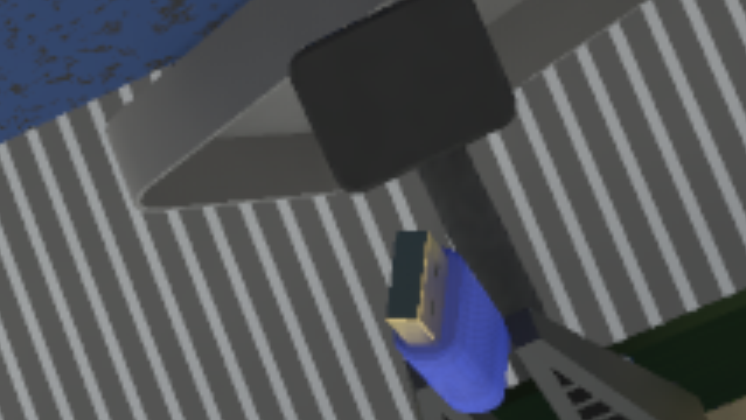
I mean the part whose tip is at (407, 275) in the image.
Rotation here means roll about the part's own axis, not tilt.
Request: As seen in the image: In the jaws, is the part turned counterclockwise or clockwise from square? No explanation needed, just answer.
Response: clockwise

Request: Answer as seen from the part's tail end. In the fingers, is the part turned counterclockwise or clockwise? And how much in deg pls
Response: counterclockwise, 26 degrees
